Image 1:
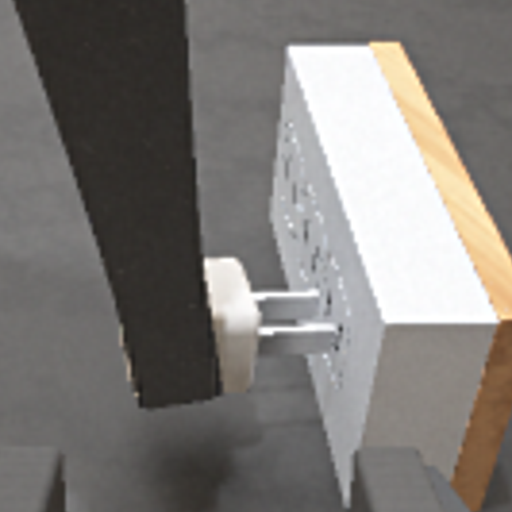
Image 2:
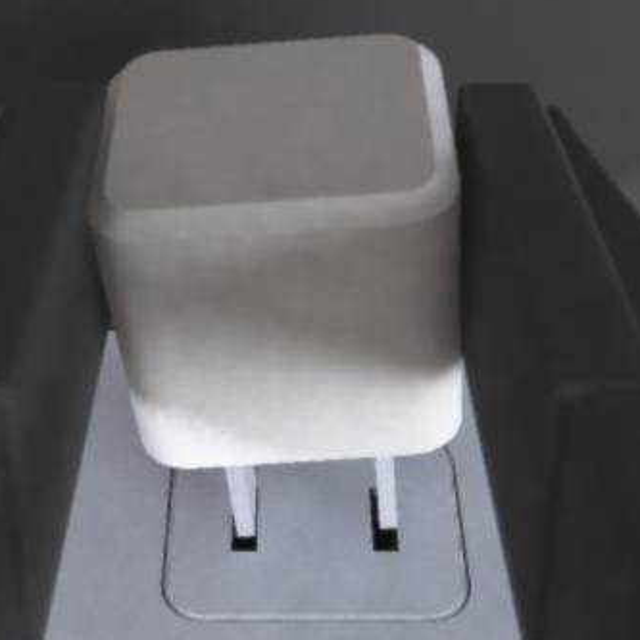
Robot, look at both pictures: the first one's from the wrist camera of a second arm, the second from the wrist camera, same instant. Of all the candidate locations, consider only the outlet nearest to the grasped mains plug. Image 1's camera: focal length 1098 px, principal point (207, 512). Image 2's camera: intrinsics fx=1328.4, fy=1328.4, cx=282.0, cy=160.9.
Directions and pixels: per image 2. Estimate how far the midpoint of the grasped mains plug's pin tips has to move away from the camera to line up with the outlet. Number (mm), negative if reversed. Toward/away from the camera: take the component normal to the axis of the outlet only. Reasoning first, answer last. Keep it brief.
Image 2: tip at (317, 505), outlet at (314, 518)
Image 1: tip at (325, 321), outlet at (333, 321)
Let g be the gap along the axis, d the offset away from image 2's camera, and s the offset to the right in image 2
s ≈ 0.2 mm
In image 2 it looks 1.2 mm out along the axis: 0.62 g + 0.79 d = 1.2
In image 1 it looks 1.8 mm out along the axis: 0.98 g + 0.14 d + 0.17 s = 1.8
Solving: g = 1.8 mm, d = 0.1 mm
Answer: -0.1
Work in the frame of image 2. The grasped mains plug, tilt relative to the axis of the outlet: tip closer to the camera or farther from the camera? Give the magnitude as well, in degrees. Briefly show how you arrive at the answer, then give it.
If it were straight, the grasped mains plug would be seen about 39° from end-on
It's seen about 37° from end-on
Its back end leans 39 - 37 = 2° closer to the camera, so its tip points farther from the camera
Answer: 2° farther
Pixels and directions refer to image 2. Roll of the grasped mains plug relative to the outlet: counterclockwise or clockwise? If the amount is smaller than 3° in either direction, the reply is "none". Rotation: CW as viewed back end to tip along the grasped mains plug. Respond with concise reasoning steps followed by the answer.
Across its tip, its midline runs from (239, 509) to (395, 500)
Matched to the outlet, that would run from (239, 509) to (395, 500)
So it's rolled about 0°
Answer: none
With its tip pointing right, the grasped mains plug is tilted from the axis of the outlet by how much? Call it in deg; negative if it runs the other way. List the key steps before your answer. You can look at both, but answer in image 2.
Tip at (317, 505)
30 mm back along its center line: (287, 263)
If it were straight, that would be at (323, 254)
The difference has a component of 35.0 px left
At about 12.98 px/mm, that's 35.0 / 12.98 = 2.7 mm
Its back end leans asin(2.7 / 30) = 5° that way, so its tip points right
Answer: 5
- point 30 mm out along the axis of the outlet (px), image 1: (198, 323)
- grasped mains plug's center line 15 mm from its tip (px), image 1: (259, 324)
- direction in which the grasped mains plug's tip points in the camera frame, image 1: [0.98, -0.08, 0.19]
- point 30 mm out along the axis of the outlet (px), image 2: (319, 272)
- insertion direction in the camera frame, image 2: [0.00, 0.80, 0.60]
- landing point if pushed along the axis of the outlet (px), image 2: (316, 517)
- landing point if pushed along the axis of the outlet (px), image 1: (333, 321)
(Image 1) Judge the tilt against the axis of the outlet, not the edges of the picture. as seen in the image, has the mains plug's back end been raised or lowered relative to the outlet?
it's been lowered.
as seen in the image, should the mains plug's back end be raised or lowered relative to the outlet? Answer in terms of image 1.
it should be raised.
